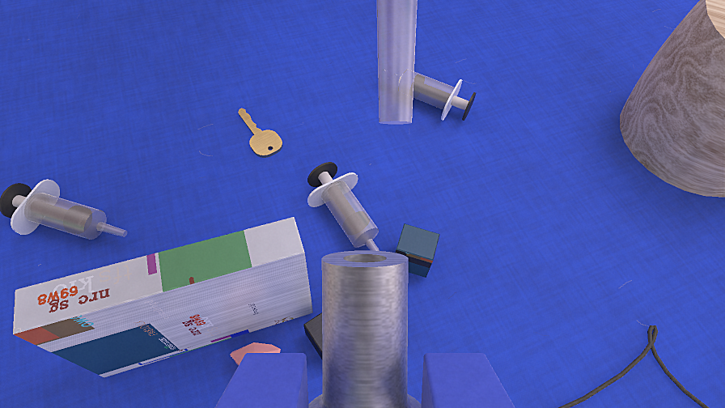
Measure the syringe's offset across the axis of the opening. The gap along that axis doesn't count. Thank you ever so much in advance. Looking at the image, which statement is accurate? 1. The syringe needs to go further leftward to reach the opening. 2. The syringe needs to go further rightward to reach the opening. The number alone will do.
1
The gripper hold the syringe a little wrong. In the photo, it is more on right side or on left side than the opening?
Right side
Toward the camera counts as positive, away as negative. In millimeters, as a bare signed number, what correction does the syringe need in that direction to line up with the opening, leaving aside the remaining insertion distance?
1
